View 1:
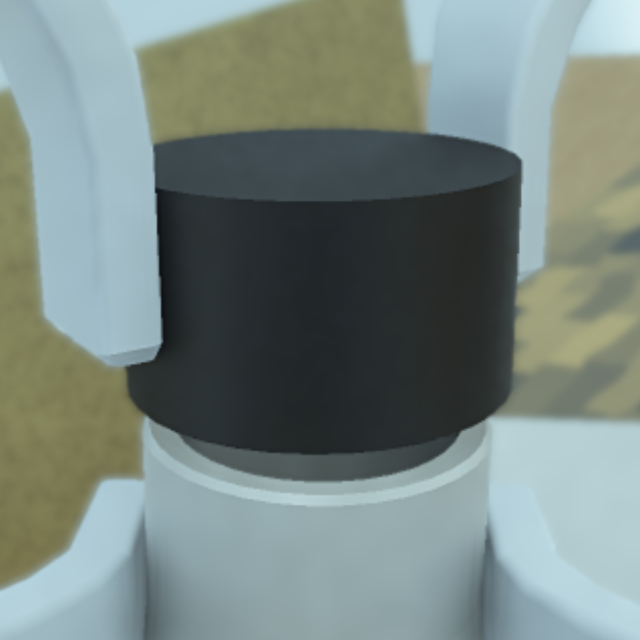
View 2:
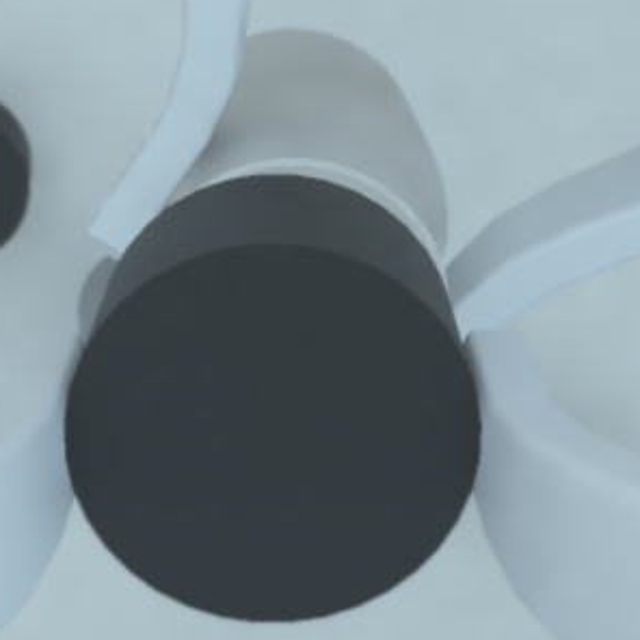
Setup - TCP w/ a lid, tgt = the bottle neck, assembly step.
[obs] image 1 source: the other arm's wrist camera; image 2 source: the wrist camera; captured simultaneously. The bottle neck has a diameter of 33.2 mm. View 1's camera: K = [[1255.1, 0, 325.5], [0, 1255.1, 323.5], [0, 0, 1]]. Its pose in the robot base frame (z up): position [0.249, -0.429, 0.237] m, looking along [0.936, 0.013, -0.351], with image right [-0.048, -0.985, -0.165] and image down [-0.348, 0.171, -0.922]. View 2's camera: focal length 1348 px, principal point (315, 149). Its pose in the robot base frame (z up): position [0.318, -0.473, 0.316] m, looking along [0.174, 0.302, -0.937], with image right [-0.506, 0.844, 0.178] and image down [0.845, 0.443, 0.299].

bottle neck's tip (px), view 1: (318, 415)
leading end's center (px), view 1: (319, 379)
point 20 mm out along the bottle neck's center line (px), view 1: (321, 211)
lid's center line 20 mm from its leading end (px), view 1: (318, 174)
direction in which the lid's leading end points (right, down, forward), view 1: [0.00, 0.95, 0.30]
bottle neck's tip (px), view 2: (292, 313)
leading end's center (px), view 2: (276, 343)
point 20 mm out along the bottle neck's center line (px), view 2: (293, 386)
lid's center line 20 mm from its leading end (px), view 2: (273, 433)
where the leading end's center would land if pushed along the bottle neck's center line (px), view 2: (276, 335)
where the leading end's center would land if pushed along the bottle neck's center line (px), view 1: (319, 402)

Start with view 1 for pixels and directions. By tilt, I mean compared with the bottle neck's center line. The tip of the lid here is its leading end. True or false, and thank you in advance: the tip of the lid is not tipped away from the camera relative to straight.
True

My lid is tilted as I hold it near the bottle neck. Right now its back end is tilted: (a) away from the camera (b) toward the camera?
a

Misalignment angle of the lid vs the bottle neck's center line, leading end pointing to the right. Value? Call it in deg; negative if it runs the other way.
1

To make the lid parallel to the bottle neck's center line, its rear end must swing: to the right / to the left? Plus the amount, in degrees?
right, 1°

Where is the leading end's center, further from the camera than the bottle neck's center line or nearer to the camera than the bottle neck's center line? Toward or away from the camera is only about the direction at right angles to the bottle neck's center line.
further

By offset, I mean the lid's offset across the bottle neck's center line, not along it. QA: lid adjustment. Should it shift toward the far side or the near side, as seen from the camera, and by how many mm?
Near side, 3.0 mm
